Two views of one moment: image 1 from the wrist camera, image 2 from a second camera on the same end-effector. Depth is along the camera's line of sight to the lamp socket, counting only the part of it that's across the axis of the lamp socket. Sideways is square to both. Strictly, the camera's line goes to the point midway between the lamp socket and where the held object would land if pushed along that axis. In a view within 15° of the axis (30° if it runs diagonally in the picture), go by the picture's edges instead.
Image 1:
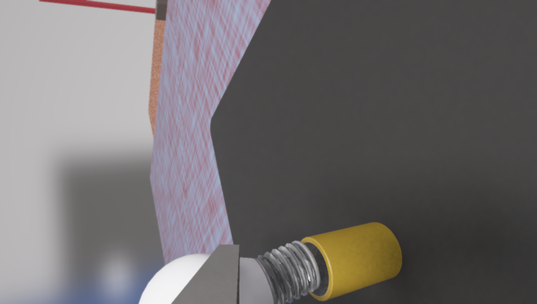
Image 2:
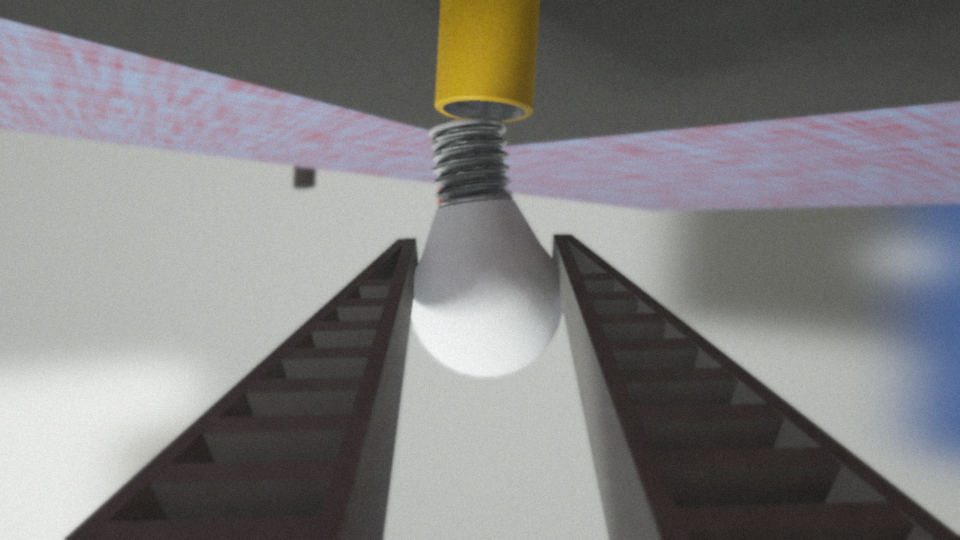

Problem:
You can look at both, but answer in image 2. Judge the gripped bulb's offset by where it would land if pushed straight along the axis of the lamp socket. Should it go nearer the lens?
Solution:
No
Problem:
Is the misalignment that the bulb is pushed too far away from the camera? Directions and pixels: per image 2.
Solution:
No
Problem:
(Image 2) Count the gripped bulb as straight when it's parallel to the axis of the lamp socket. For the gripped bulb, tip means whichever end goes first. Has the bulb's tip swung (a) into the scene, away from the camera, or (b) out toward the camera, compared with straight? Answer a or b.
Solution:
a
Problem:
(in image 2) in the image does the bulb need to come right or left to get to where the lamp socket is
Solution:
right
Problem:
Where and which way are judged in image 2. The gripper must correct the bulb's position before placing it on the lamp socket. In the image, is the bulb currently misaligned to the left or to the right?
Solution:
To the left
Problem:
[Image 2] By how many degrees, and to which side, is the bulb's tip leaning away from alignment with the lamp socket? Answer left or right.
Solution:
10 degrees, left
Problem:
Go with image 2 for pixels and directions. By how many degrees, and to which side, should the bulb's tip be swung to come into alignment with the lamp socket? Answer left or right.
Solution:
10 degrees, right
